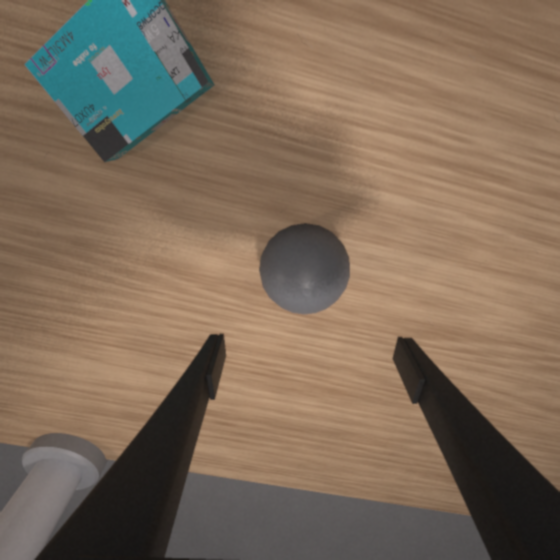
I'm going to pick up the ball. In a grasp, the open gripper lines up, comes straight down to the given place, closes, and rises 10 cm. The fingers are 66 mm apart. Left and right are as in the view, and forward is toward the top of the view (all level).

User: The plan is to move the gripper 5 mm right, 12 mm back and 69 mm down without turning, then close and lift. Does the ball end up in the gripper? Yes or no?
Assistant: No

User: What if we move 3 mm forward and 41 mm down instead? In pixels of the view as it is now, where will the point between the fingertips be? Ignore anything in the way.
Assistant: (304, 287)

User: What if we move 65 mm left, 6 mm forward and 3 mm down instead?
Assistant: (143, 326)

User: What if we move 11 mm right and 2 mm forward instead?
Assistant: (337, 342)

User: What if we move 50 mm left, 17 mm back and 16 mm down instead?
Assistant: (199, 348)

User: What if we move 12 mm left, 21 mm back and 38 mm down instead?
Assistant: (281, 328)

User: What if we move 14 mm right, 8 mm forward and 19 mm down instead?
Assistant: (339, 301)

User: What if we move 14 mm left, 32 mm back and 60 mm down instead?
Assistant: (278, 320)

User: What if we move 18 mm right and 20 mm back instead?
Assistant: (350, 383)
